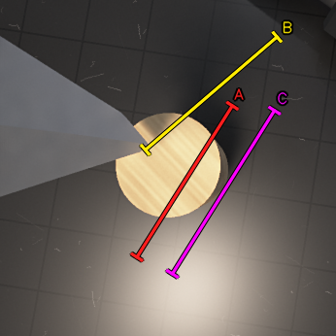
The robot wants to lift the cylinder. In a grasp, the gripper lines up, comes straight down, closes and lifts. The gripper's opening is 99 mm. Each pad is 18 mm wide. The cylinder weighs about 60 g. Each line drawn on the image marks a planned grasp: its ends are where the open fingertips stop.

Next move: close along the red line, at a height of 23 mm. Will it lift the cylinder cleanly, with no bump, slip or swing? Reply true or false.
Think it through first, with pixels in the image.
Open fingertips: [136, 257] and [232, 105]
Way in: clear.
The fingers overlap it by 35 mm from their tips.
Width at the pads: 47 mm
Once gripped, the pads press on it head-on.
Weight: about 60 g
Center of mass: [181, 167], 5 mm horizontally from the middle of where it's gripped
The pads can hold that.
Answer: true
